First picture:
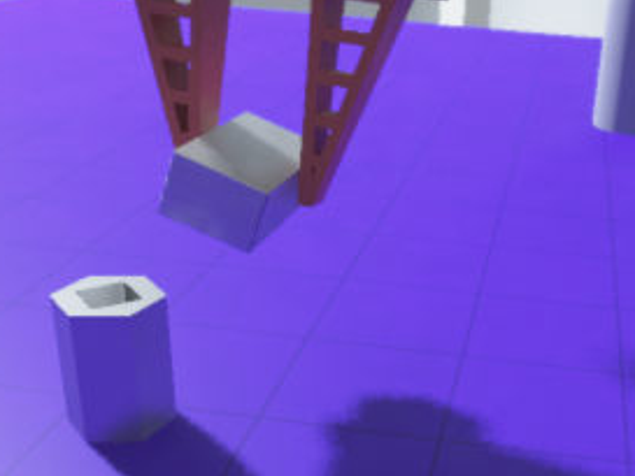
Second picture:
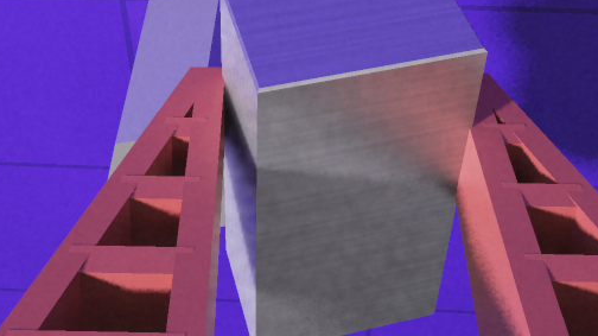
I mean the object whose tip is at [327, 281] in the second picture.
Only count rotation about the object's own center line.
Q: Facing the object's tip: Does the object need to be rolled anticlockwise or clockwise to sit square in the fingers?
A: Anticlockwise
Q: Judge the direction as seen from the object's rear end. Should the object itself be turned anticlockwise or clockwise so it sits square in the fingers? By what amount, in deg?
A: Clockwise, 15 degrees
